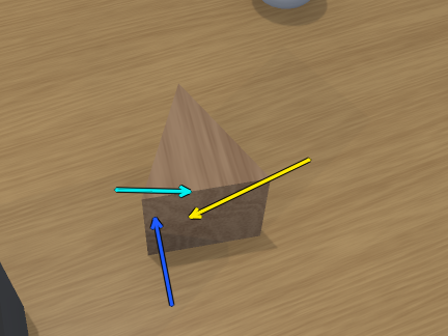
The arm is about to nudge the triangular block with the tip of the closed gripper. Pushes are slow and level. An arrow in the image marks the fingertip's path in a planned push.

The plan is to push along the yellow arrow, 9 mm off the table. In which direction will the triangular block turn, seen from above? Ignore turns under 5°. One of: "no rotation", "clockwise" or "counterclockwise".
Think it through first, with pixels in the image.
The push goes from [308, 159] to [191, 216].
In the image, it goes mostly left.
The center of mass is at [196, 181]. Projected to the push's height, it's at [195, 195].
The push's line passes below the center of mass.
Pushing left, below the center of mass, turns it clockwise.
Answer: clockwise
